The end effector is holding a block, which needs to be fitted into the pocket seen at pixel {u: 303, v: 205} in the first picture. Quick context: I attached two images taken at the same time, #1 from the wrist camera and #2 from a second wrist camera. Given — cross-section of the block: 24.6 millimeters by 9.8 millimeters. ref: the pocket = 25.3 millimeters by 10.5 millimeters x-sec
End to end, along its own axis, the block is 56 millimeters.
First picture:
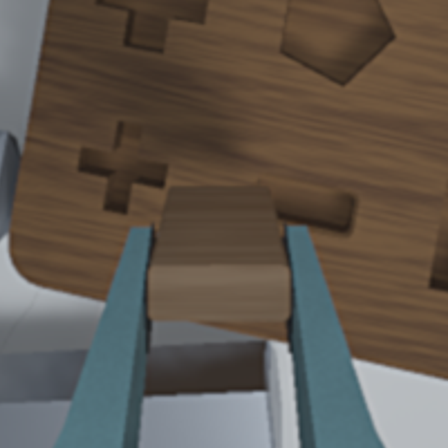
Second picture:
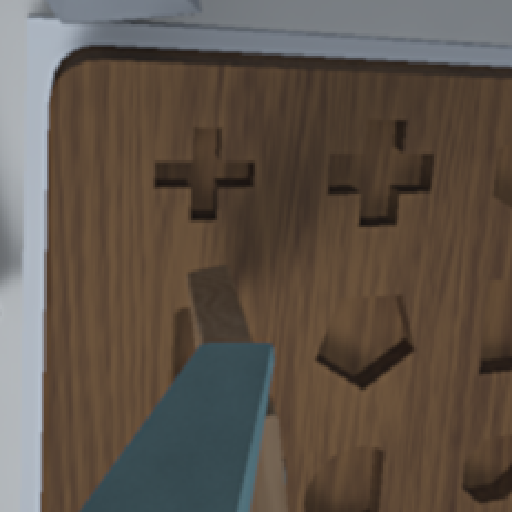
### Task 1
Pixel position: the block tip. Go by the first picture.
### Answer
(219, 206)
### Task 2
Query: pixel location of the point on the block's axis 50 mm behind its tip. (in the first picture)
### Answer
(219, 281)
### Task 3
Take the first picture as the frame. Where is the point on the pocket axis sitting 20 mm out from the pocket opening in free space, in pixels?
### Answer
(300, 226)
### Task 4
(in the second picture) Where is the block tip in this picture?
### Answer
(213, 313)
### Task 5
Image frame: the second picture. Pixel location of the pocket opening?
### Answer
(196, 354)
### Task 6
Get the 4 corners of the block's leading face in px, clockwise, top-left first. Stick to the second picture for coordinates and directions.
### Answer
(185, 272), (228, 263), (238, 351), (197, 361)
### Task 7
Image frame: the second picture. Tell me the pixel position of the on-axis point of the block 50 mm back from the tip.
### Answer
(251, 454)
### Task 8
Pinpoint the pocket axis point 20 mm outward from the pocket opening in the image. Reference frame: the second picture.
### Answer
(206, 392)
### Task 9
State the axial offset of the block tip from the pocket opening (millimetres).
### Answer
19.0 mm
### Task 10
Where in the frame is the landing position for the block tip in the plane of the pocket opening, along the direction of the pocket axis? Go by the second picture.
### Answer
(202, 283)
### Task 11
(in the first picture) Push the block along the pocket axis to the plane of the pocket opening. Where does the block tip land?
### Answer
(228, 187)
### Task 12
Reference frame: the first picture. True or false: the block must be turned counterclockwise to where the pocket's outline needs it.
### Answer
False
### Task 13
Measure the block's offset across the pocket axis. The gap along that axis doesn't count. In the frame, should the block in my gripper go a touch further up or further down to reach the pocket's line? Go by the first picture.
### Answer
down
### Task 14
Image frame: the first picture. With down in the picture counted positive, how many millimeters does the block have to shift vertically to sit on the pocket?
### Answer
4.0 mm
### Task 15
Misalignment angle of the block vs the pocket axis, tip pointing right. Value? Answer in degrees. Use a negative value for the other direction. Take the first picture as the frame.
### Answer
-8
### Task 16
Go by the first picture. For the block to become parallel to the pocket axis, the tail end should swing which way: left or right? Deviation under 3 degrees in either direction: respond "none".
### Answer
left
